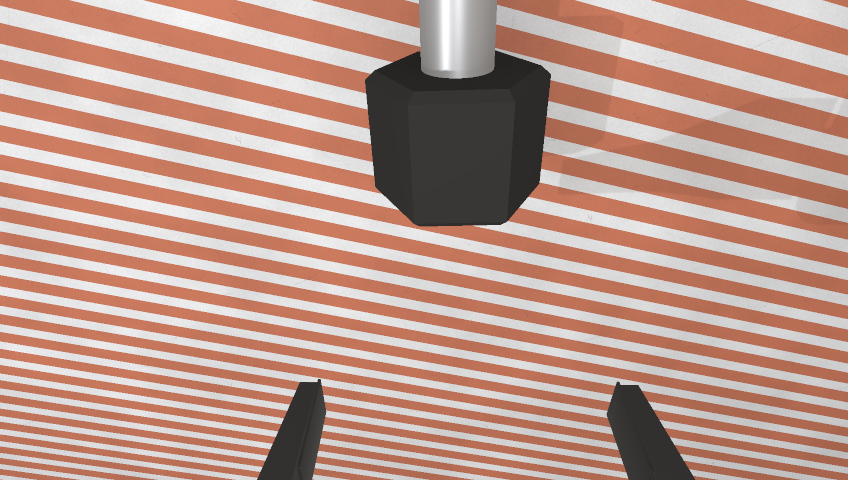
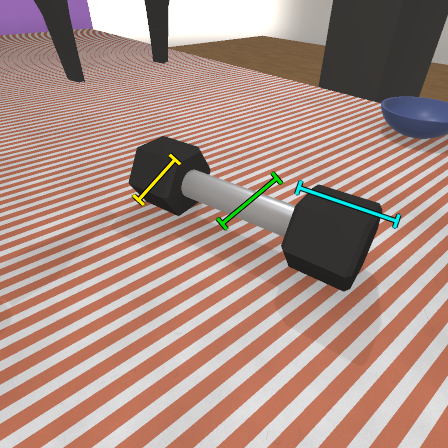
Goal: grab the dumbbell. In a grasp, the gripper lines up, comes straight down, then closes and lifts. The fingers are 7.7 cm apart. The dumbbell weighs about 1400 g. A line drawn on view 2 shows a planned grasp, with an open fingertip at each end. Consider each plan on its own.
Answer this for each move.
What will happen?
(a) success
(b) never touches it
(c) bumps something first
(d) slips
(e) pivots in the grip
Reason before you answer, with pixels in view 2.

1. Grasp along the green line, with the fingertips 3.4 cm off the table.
Open fingertips: [222, 223] and [276, 178]
Way in: clear.
The fingers overlap it by 0.5 cm from their tips.
They meet a corner or a slope.
That's too steep for friction to hold.
Answer: d

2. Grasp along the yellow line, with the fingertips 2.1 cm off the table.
Open fingertips: [138, 199] and [174, 159]
Way in: clear.
The fingers overlap it by 3.2 cm from their tips.
Width at the pads: 6.6 cm
Once gripped, the pads press on it about 10° from head-on.
Weight: about 1400 g
Center of mass: [240, 202], 8.9 cm horizontally from the middle of where it's gripped
That's more twist than the pads can resist.
Answer: e
